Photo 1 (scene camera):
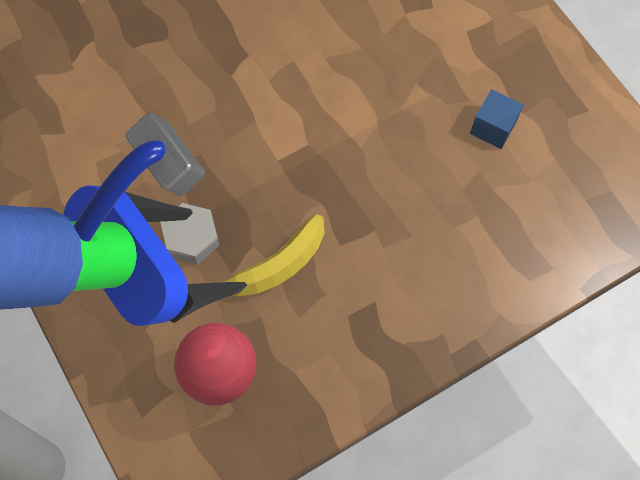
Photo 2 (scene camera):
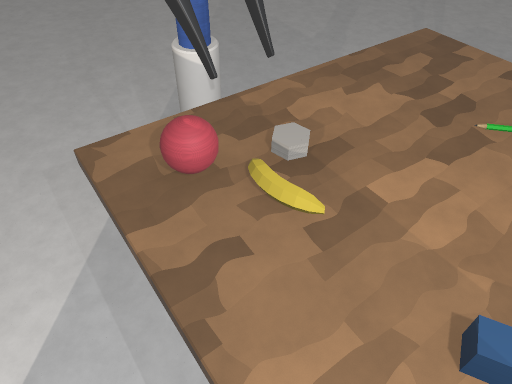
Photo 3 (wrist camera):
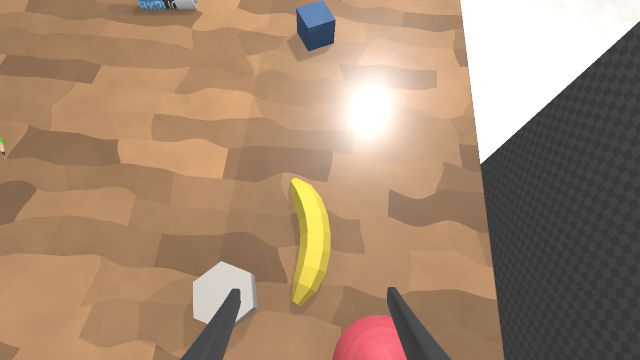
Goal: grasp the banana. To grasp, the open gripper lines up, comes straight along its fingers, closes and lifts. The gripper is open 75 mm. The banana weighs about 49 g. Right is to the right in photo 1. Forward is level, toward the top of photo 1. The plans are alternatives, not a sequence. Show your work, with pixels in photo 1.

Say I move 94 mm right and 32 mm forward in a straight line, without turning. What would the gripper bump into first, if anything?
Path of the gripper's tip: (215, 250) to (329, 214)
Height above the table: 142 mm to 142 mm
Nothing is in the way.
Answer: Nothing

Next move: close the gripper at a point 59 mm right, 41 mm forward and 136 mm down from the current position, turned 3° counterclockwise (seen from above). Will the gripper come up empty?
Open fingertips: (267, 233) and (315, 290)
Their height above the table: 7 mm
Way in: clear.
The fingers overlap it by 26 mm from their tips.
Width at the pads: 29 mm
Once gripped, the pads press on it head-on.
Weight: about 49 g
Center of mass: (280, 261)
The pads can hold that.
Answer: No

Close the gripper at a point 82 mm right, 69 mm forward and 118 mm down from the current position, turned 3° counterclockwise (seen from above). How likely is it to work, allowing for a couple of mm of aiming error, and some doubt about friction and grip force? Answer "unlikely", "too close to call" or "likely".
Open fingertips: (290, 200) and (340, 255)
Their height above the table: 24 mm
Way in: clear.
The fingers overlap it by 1 mm from their tips.
They meet a corner or a slope.
That's too steep for friction to hold.
Answer: unlikely

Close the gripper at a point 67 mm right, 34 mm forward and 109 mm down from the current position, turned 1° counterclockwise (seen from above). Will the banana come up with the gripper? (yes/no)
Open fingertips: (275, 228) and (322, 288)
Their height above the table: 33 mm
Way in: clear.
Between the pads: nothing. They close 6 mm short of it.
Answer: no

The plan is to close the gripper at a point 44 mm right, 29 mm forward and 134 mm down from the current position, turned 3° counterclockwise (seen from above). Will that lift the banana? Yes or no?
Open fingertips: (251, 243) and (299, 300)
Their height above the table: 9 mm
Way in: clear.
The fingers overlap it by 23 mm from their tips.
Width at the pads: 30 mm
Once gripped, the pads press on it about 10° from head-on.
Weight: about 49 g
Center of mass: (280, 261)
The pads can hold that.
Answer: Yes
